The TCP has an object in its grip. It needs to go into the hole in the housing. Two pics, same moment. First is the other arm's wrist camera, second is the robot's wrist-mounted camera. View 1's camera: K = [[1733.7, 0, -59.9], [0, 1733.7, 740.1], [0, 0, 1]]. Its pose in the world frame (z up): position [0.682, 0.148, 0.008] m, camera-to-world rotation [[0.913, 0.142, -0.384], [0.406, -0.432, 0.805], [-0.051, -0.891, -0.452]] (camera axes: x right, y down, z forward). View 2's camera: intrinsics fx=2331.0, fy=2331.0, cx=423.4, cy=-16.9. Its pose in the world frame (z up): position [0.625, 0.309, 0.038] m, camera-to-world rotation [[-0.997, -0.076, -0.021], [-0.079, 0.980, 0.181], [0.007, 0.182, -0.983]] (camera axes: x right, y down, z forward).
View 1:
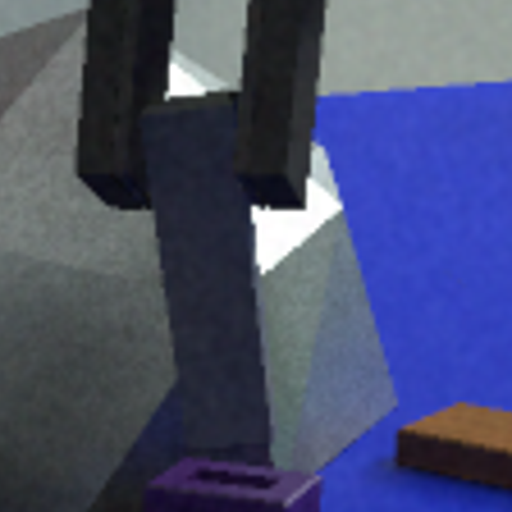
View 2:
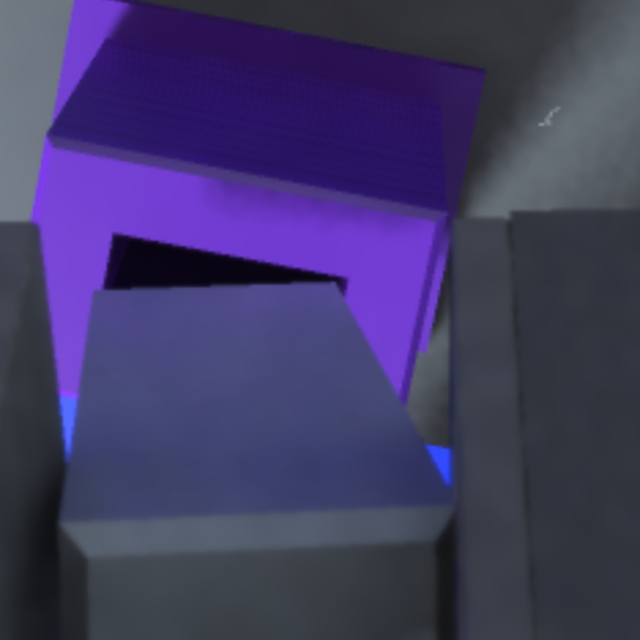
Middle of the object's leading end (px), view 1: (233, 444)
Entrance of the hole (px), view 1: (233, 478)
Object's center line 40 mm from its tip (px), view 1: (188, 99)
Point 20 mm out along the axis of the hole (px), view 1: (237, 309)
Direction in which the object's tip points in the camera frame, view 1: [0.21, 0.81, 0.54]
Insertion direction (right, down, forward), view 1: [0.05, 0.89, 0.45]
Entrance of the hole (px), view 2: (222, 301)
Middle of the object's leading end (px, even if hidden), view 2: (215, 330)
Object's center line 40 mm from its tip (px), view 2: (263, 596)
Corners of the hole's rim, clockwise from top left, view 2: (112, 232), (349, 278), (330, 370), (95, 325)
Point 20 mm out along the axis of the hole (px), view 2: (178, 480)
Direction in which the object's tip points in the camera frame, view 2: [-0.12, -0.02, 0.99]
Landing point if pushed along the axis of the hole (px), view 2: (222, 298)
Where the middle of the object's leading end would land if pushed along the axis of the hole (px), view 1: (232, 479)
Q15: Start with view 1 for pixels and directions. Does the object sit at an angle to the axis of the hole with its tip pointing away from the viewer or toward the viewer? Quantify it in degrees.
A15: Away, 8°
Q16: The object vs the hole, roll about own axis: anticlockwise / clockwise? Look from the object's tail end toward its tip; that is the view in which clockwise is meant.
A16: Anticlockwise
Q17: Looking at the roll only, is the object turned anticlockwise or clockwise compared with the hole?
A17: Anticlockwise
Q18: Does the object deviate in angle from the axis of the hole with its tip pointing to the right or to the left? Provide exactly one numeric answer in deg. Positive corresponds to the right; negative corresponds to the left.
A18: 8
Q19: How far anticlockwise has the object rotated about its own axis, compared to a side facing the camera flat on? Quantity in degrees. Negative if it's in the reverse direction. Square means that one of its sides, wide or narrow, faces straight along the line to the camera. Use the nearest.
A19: -13
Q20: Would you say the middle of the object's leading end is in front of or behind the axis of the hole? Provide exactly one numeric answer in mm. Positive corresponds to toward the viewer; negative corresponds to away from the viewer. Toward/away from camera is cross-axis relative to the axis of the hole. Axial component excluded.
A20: 0.1
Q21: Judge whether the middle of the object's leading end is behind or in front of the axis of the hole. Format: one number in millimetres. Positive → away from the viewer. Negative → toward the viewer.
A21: -0.1
